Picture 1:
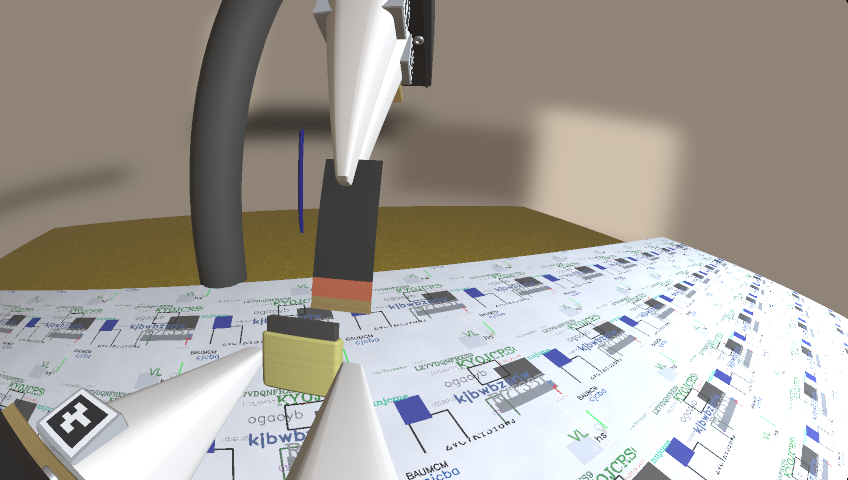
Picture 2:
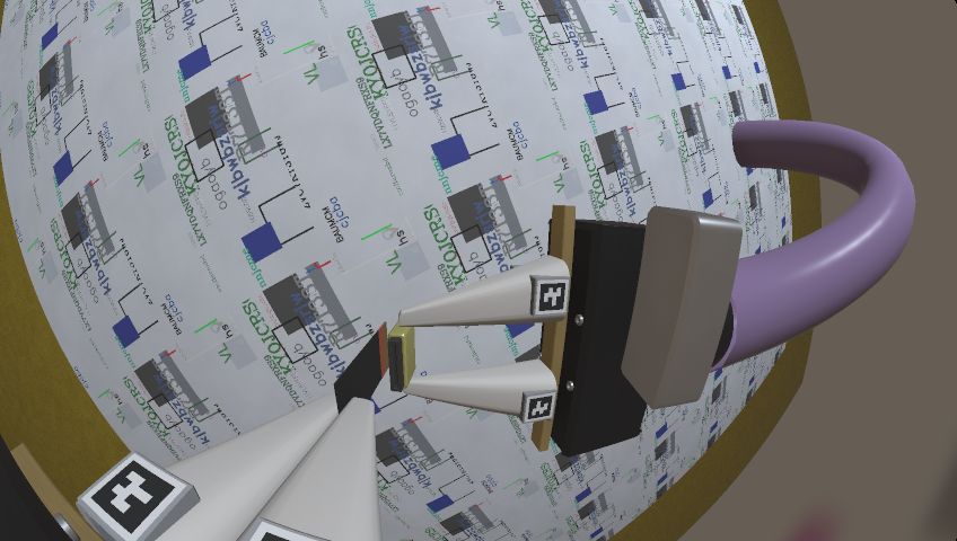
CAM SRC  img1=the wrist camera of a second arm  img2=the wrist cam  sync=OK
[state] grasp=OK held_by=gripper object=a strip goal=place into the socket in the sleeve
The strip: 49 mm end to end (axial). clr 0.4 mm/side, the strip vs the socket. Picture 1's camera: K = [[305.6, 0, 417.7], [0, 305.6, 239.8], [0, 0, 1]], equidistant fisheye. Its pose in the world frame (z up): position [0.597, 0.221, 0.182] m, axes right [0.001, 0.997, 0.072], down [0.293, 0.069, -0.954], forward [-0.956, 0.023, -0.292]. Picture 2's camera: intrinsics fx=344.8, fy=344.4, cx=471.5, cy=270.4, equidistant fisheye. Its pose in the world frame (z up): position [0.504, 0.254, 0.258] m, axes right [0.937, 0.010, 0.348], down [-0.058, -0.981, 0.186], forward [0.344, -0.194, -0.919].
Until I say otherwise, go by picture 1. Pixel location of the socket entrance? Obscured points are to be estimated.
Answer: [302, 319]

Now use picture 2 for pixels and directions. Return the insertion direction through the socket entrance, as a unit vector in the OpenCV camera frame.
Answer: [0.04, -0.19, 0.98]

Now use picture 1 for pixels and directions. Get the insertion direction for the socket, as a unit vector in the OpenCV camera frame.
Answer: [-0.07, 0.99, -0.10]

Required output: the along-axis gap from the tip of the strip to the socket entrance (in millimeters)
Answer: 4.0 mm

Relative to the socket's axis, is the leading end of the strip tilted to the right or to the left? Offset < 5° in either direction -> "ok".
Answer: ok

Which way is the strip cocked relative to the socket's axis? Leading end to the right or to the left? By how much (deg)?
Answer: 0.0°

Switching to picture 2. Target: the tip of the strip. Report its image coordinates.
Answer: [386, 344]

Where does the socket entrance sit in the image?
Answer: [394, 367]

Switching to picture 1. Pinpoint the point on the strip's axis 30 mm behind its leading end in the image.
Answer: [347, 216]

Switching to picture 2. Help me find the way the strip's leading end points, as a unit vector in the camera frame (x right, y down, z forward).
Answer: [0.04, -0.19, 0.98]

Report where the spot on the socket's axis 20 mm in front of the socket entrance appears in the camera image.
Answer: [381, 392]

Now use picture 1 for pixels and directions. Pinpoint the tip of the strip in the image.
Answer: [340, 311]

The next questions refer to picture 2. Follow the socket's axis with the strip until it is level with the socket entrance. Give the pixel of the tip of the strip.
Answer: [389, 340]

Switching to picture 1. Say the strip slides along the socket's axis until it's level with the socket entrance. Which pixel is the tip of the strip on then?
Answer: [339, 323]

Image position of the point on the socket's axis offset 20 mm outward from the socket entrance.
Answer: [306, 257]

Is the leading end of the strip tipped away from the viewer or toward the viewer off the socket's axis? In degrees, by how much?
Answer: away, 0.1°

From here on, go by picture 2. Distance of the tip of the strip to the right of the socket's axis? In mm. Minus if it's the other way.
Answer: -1.2
